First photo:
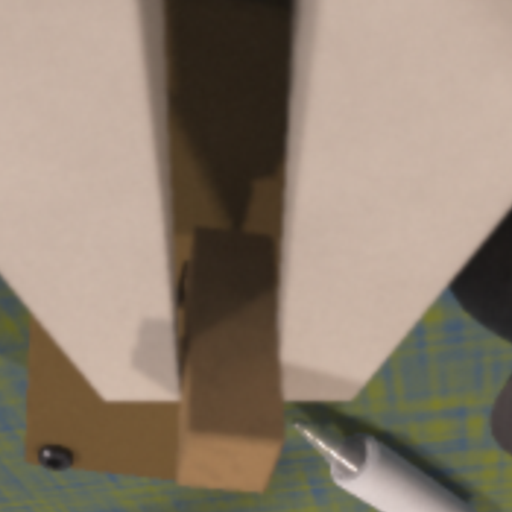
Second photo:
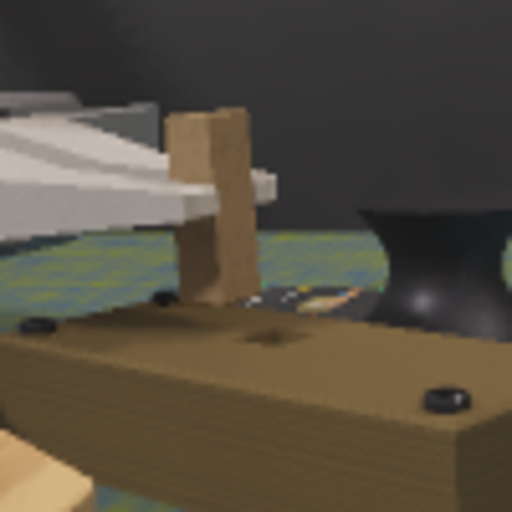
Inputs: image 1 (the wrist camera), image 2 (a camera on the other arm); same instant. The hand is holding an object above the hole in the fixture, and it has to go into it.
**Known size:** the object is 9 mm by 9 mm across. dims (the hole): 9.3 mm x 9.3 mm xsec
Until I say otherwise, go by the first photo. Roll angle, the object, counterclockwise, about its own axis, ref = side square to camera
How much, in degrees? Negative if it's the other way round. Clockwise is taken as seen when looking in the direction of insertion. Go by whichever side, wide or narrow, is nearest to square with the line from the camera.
-9.9

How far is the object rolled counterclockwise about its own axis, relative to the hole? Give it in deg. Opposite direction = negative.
2.9

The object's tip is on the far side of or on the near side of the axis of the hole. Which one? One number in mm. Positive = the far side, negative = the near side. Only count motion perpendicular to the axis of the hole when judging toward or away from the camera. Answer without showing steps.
-11

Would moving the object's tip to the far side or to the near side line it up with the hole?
Far side

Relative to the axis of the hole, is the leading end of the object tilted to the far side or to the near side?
Far side

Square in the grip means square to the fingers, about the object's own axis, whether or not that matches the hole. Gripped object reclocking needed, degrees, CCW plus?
+9.7°

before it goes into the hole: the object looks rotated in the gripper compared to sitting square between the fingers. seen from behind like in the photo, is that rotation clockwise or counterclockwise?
clockwise

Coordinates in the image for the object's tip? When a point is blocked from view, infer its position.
(227, 256)

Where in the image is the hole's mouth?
(212, 289)

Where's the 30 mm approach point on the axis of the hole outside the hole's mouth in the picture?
(208, 492)

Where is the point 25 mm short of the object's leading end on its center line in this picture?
(228, 430)

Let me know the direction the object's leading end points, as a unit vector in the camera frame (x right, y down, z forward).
[0.00, -0.84, 0.54]

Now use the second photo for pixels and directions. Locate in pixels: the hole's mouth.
(275, 337)

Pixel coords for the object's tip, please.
(221, 300)

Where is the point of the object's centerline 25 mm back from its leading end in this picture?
(208, 140)

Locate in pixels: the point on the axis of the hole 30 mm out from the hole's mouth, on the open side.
(267, 139)

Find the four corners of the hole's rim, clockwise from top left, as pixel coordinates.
(232, 339), (274, 328), (318, 335), (276, 346)

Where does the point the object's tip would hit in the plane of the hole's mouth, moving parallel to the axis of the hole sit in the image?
(222, 329)

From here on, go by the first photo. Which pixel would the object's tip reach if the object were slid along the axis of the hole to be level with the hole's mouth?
(228, 229)
